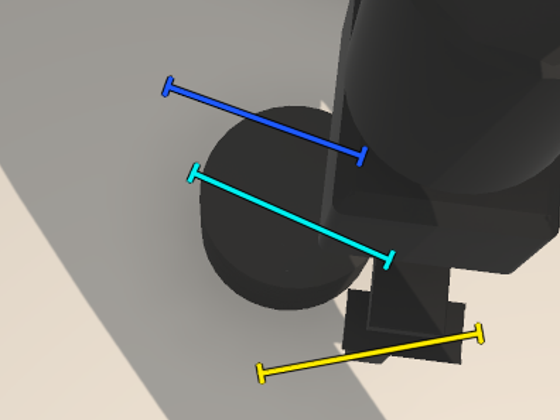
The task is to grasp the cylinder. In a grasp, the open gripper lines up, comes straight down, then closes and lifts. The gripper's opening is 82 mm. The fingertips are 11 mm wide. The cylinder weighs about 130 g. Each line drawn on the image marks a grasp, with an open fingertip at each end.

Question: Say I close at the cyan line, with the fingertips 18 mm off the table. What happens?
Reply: It's held firmly, and lifts cleanly.
